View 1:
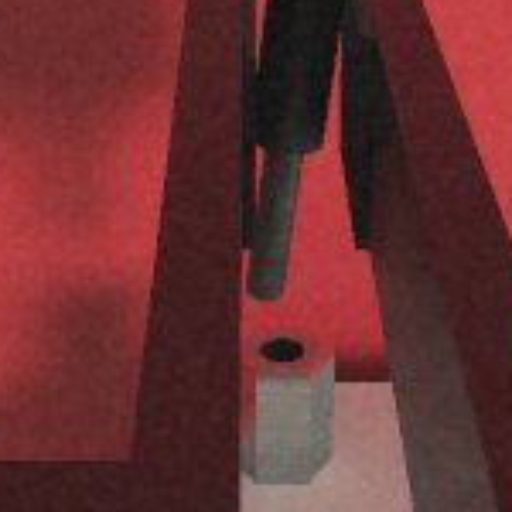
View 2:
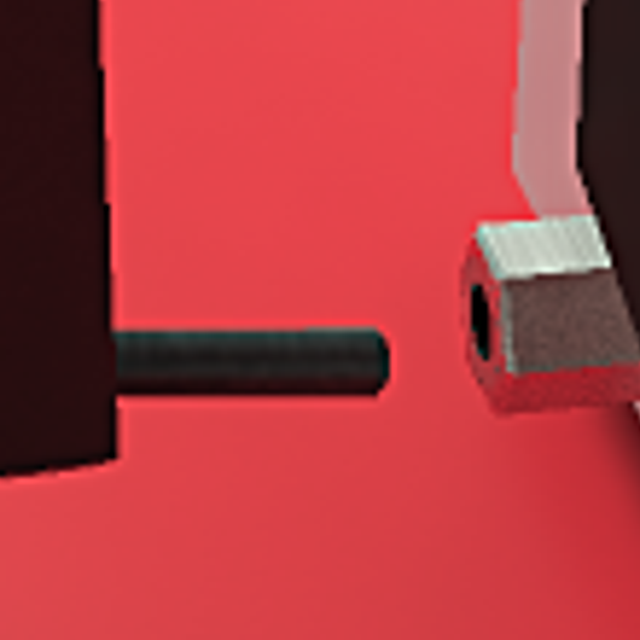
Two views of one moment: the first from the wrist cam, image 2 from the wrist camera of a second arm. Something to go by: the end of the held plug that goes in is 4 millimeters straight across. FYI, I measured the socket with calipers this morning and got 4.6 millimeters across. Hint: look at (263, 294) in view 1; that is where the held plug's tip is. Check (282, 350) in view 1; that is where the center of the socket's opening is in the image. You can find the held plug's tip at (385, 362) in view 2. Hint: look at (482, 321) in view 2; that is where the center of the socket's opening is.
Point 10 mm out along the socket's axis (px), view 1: (283, 265)
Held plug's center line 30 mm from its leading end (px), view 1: (302, 25)
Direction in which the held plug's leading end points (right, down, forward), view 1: [-0.11, 0.91, 0.39]
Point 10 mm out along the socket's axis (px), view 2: (311, 338)
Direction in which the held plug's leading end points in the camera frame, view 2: [1.00, 0.00, 0.06]
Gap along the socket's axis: 6.1 mm
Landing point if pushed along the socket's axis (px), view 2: (490, 351)
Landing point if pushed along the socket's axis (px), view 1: (263, 346)
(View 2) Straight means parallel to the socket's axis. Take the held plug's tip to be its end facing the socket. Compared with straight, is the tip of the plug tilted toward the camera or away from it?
The tip is tilted 4° toward the camera.
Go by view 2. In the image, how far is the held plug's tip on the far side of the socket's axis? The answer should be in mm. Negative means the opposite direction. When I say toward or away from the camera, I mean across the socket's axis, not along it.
-1.1
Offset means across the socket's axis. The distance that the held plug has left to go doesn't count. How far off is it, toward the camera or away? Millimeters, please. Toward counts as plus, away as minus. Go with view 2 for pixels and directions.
+1.1 mm
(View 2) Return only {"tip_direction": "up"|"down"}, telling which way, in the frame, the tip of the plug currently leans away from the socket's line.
{"tip_direction": "down"}
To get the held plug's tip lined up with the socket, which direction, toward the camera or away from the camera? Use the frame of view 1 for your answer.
Toward
